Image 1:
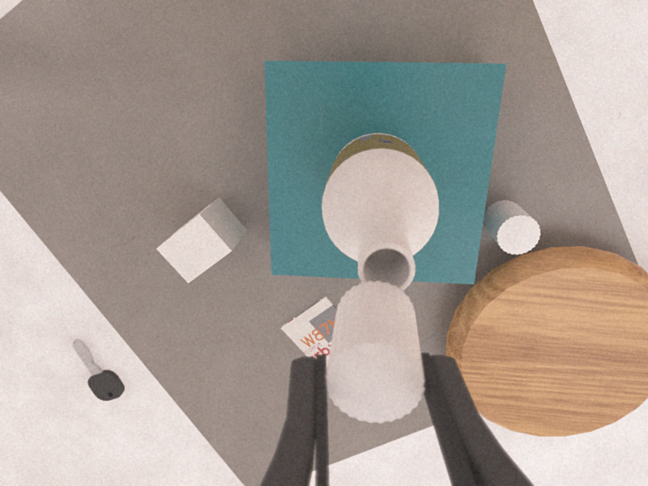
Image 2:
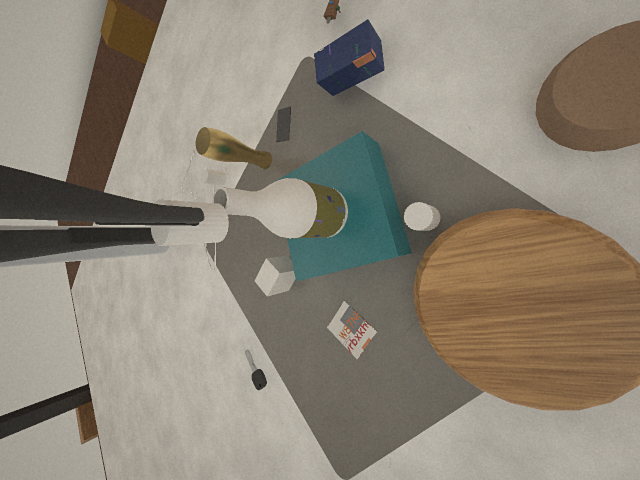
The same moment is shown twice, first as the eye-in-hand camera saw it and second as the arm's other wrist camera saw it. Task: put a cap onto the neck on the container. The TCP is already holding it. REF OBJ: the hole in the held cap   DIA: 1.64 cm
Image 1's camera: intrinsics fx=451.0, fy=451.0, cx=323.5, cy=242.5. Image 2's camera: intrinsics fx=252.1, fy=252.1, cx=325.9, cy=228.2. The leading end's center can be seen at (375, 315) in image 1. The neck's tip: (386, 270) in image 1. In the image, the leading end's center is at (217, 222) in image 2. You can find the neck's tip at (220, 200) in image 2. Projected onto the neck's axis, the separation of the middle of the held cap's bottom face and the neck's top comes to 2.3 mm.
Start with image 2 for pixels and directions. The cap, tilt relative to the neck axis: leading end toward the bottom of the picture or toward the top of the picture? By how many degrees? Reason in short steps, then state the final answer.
Leading end at (217, 222)
10 mm back along its center line: (198, 222)
If it were straight, that would be at (198, 222)
The difference has a component of 0.6 px toward the bottom of the picture
At about 2.0 px/mm, that's 0.6 / 2.0 = 0.3 mm
Its tail end leans asin(0.3 / 10) = 2° that way, so its leading end points toward the top of the picture
Answer: up, 2°
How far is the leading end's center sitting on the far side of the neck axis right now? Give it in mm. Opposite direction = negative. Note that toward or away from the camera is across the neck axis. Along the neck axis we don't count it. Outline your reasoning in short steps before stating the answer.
Image 2: leading end at (217, 222), neck at (220, 200)
Image 1: leading end at (375, 315), neck at (386, 270)
Let g be the gap along the axis, d the offset away from image 2's camera, and s the offset downward in image 2
s ≈ 12.3 mm
In image 2 it looks 0.3 mm out along the axis: 0.85 g + 0.53 d - 0.03 s = 0.3
In image 1 it looks -4.2 mm across the axis (right is positive): -0.86 d - 0.51 s = -4.2
Solving: g = 2.3 mm, d = -2.4 mm
Answer: -2.4
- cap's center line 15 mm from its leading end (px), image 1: (374, 349)
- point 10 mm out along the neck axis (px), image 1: (388, 287)
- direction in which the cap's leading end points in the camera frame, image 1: [0.11, -0.37, 0.92]
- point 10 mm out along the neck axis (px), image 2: (202, 198)
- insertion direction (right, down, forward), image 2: [0.57, 0.01, 0.82]
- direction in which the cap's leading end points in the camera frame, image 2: [0.59, -0.01, 0.81]
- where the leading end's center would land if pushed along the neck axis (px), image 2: (221, 223)
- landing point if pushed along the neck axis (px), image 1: (375, 311)
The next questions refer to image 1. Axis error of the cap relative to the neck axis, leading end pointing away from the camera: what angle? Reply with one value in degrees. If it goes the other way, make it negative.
-1
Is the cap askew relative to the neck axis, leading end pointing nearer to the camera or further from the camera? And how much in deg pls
nearer, 1°
